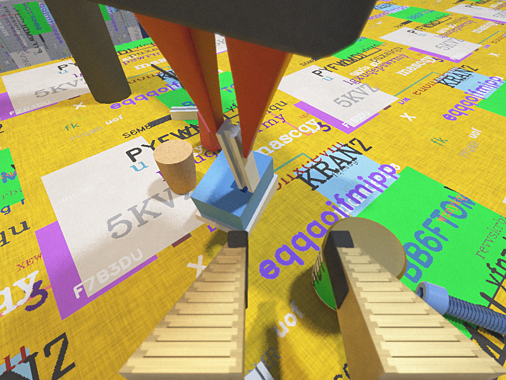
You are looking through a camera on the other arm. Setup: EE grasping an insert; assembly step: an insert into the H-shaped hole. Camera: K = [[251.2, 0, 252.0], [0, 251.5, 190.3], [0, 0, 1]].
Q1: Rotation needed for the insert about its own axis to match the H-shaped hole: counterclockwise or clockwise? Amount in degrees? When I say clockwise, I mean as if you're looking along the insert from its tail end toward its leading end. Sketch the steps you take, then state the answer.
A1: Across its leading end, its midline runs from [242, 181] to [256, 186]
Matched to the H-shaped hole, that would run from [242, 181] to [256, 186]
So it's rolled about 0°
=> 0°
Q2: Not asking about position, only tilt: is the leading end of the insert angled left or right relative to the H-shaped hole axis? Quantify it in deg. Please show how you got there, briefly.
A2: Leading end at [249, 184]
50 mm back along its center line: [232, 135]
If it were straight, that would be at [239, 134]
The difference has a component of 6.9 px left
At about 1.8 px/mm, that's 6.9 / 1.8 = 3.8 mm
Its tail end leans asin(3.8 / 50) = 4° that way, so its leading end points right
=> right, 4°
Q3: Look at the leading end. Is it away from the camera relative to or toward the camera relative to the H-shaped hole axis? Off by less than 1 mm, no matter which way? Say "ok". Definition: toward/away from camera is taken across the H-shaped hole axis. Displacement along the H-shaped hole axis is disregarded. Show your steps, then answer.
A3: Leading end at [249, 184], H-shaped hole at [241, 183]
Gap along the axis ≈ 7.3 mm
Pushed straight in, it lands at [250, 189]
Its miss has a component of 8.1 px toward the camera
Scale that way ≈ 1.11 px/mm
Offset = 8.1 / 1.11 = 7.3 mm
=> toward
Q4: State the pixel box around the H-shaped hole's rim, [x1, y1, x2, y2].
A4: [230, 174, 253, 192]
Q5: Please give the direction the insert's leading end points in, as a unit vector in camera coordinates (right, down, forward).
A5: [0.18, 0.52, 0.84]
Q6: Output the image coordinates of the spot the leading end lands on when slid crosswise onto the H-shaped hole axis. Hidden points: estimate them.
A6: [240, 177]
